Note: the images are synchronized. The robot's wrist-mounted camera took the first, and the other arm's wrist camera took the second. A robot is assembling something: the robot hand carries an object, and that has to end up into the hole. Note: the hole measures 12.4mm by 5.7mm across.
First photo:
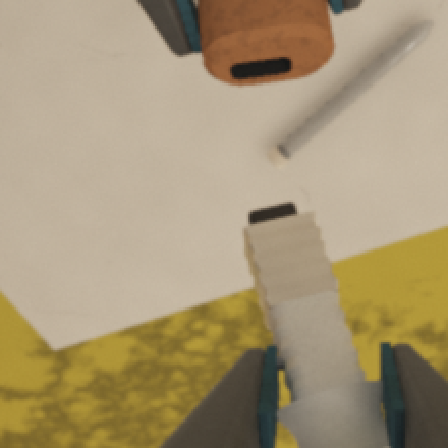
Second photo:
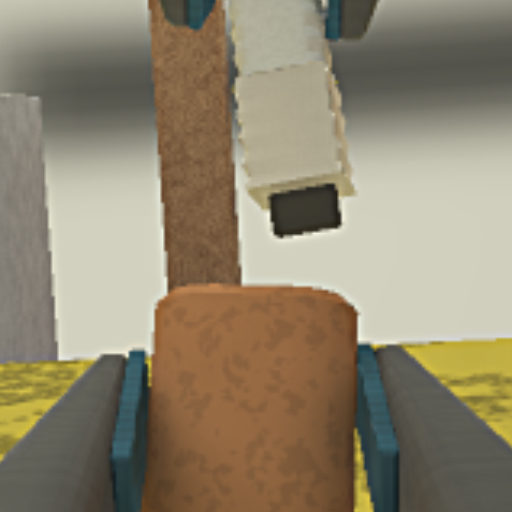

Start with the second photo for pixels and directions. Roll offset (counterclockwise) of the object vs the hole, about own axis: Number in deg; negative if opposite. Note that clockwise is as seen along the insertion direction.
-7
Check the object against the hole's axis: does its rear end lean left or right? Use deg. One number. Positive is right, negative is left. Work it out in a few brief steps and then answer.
Tip at [307, 230]
30 mm back along its center line: [283, 55]
If it were straight, that would be at [313, 57]
The difference has a component of 30.1 px left
At about 6.08 px/mm, that's 30.1 / 6.08 = 5.0 mm
Its rear end leans asin(5.0 / 30) = 10° that way, so its tip points right
Answer: -10
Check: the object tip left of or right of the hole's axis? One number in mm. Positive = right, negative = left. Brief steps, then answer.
Tip at [307, 230], hole at [272, 302]
Gap along the axis ≈ 18.5 mm
Pushed straight in, it lands at [304, 345]
Its miss has a component of 33.5 px right
Scale that way ≈ 7.07 px/mm
Offset = 33.5 / 7.07 = 4.7 mm
Answer: 4.7
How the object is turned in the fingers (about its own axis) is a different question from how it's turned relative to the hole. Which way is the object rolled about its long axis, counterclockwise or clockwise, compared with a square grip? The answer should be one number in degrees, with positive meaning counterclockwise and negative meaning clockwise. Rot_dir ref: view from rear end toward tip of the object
-6
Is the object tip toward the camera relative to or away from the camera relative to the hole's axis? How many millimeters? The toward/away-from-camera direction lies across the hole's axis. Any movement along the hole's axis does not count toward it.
Away, 26.7 mm
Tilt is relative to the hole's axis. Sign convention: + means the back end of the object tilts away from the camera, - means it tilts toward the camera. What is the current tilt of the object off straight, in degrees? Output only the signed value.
-3
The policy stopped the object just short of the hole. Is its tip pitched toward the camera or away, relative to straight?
Its tip is pitched away from the camera.
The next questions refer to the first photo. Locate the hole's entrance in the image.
[261, 68]
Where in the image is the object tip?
[271, 210]
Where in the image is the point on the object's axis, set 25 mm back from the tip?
[302, 310]
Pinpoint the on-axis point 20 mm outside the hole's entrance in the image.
[272, 156]
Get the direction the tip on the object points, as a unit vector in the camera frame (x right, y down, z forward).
[-0.28, -0.86, 0.43]
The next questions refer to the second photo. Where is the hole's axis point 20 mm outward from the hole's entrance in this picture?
[277, 159]
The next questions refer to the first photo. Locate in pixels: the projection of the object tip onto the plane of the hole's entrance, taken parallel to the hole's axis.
[262, 138]
